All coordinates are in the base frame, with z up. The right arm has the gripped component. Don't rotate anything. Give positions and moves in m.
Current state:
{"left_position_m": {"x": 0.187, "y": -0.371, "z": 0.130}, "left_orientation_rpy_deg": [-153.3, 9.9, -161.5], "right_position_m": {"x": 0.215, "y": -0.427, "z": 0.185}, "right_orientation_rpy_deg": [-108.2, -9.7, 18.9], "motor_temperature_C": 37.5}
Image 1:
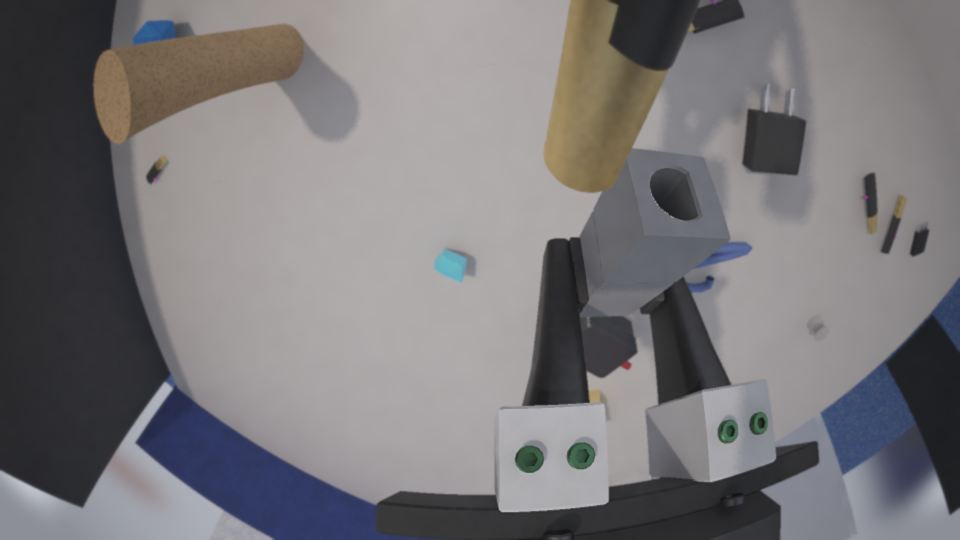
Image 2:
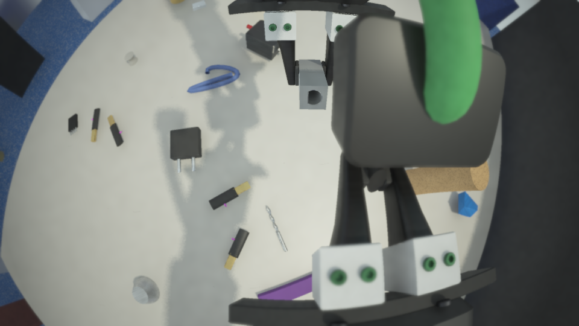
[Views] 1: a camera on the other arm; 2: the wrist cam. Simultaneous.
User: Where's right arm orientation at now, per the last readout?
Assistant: [-108.2, -9.7, 18.9]
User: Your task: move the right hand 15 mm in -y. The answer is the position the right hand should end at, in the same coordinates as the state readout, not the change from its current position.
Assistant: {"x": 0.215, "y": -0.442, "z": 0.185}
